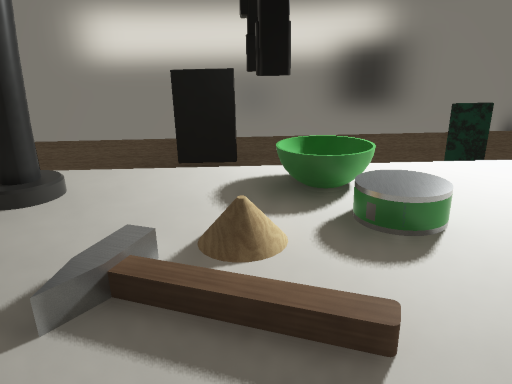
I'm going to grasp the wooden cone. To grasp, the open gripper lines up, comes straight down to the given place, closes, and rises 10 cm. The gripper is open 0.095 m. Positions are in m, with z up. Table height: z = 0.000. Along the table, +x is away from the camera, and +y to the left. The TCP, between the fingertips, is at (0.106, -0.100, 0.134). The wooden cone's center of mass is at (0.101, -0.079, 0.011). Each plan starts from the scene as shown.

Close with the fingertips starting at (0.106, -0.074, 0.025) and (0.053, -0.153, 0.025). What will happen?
A finger hits the wooden cone on the way in.

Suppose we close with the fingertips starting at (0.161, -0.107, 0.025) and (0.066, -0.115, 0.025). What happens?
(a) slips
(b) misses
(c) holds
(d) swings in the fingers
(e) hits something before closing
b

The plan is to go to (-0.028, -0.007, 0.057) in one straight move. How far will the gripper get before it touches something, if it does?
All the way

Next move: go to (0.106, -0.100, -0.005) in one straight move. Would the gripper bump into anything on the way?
Yes
